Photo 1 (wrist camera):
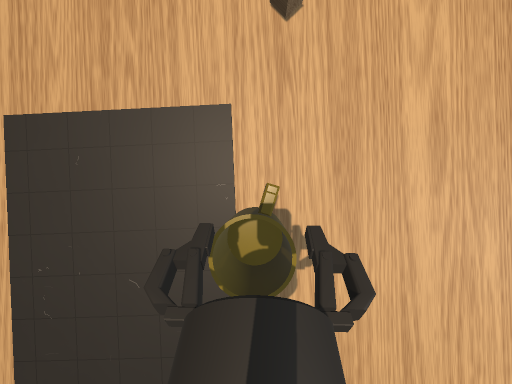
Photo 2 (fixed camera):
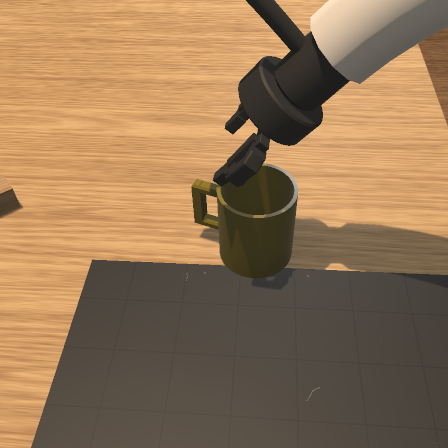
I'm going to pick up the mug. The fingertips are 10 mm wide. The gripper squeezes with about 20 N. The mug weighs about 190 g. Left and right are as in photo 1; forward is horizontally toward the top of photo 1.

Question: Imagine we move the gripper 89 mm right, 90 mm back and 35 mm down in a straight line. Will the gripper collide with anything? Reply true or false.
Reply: false
